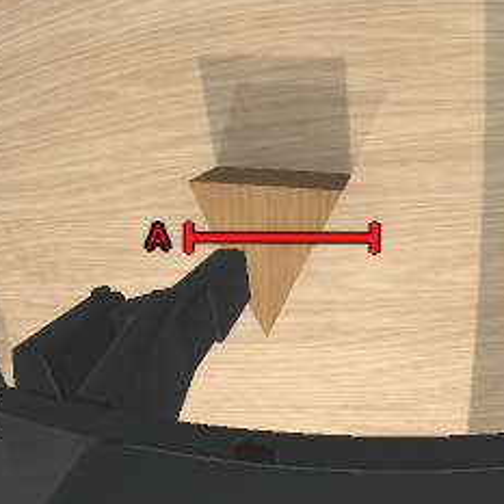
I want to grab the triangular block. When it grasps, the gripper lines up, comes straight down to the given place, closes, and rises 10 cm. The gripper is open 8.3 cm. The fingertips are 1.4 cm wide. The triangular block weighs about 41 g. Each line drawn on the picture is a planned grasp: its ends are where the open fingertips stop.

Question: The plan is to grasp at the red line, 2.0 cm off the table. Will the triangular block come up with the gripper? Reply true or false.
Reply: true
